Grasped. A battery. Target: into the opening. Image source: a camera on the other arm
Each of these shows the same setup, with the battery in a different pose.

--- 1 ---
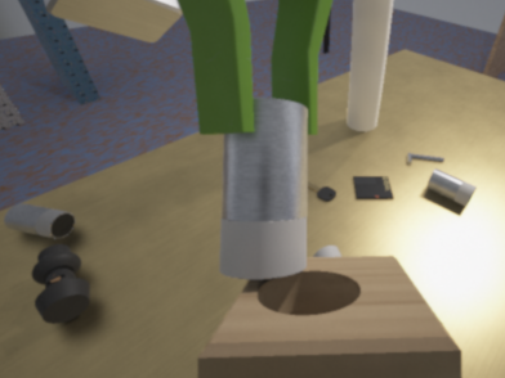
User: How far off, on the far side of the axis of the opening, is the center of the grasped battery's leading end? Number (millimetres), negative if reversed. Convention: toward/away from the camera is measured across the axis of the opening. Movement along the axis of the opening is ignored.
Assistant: +14
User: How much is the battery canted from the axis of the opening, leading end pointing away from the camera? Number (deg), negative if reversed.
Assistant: -5
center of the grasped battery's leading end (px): (264, 267)
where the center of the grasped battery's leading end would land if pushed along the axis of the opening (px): (264, 273)

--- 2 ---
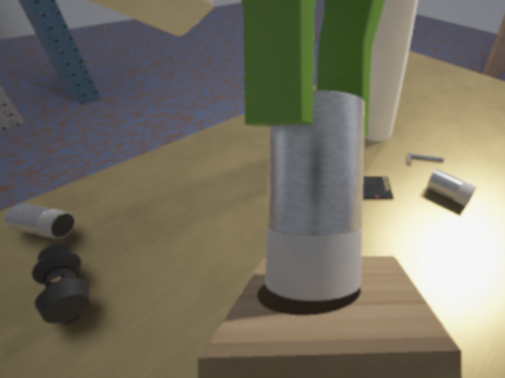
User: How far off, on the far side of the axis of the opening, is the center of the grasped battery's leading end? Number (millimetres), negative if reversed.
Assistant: +2
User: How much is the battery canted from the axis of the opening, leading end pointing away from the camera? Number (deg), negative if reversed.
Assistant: -1
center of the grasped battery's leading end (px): (313, 281)
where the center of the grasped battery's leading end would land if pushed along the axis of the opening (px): (313, 286)

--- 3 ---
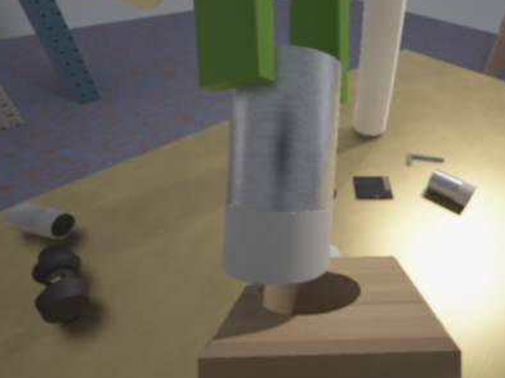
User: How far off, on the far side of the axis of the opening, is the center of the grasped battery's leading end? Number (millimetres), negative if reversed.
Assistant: -5
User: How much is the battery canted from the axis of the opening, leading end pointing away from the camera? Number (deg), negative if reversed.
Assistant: +2
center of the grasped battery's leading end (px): (276, 263)
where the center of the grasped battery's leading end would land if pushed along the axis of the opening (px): (277, 301)

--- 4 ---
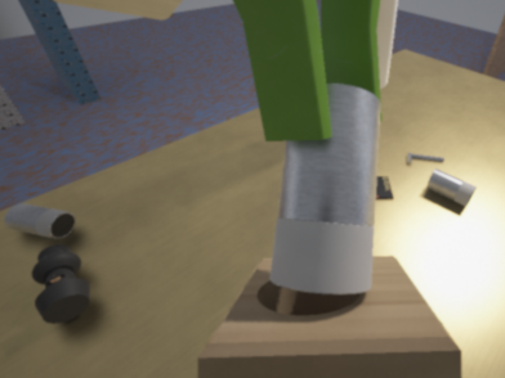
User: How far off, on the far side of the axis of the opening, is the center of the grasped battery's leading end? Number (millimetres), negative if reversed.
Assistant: -3
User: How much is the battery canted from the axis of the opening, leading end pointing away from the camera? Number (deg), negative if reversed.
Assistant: -12
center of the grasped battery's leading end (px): (320, 283)
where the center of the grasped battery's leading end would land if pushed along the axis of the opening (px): (320, 294)

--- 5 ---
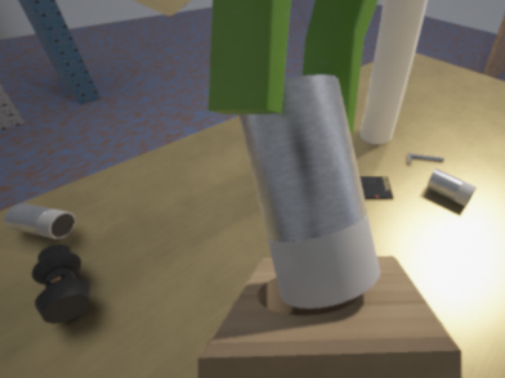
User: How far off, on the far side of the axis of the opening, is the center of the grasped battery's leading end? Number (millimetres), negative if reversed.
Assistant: -4
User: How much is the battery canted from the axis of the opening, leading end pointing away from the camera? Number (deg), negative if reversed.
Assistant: +1
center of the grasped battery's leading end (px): (330, 281)
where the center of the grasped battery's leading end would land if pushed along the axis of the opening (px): (330, 295)

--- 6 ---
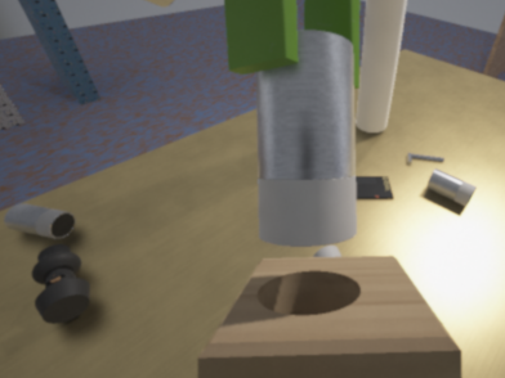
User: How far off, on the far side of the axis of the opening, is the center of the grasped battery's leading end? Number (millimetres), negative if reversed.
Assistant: 0
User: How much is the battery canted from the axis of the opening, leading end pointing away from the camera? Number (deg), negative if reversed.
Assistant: 0
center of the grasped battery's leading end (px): (308, 233)
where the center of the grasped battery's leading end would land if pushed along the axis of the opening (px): (309, 289)

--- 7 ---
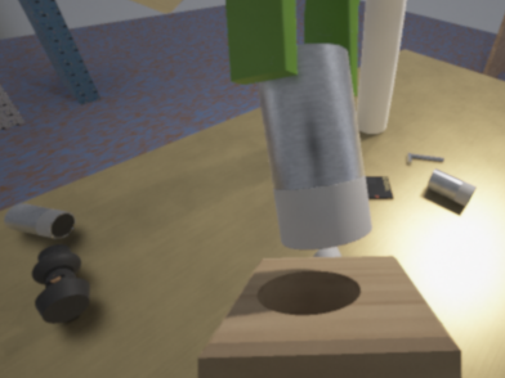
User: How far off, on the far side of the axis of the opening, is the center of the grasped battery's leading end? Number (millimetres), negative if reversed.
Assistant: +5
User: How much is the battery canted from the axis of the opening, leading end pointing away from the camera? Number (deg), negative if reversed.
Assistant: +2
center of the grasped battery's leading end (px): (327, 234)
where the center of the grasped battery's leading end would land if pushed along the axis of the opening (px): (327, 281)
